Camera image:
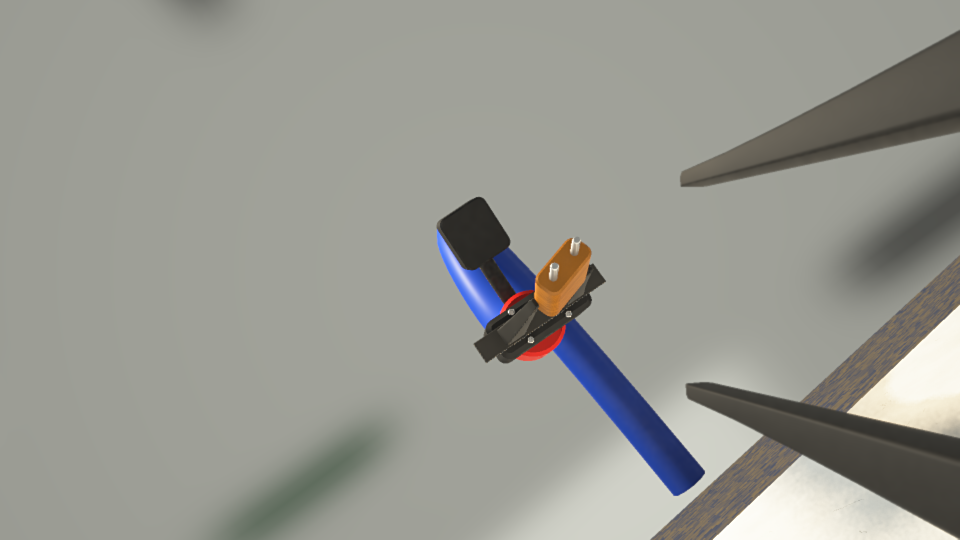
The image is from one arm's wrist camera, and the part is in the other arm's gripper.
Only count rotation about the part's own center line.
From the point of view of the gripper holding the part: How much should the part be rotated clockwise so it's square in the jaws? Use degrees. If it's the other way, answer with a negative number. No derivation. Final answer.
-16
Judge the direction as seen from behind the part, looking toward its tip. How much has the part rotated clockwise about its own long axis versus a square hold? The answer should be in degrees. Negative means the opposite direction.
16
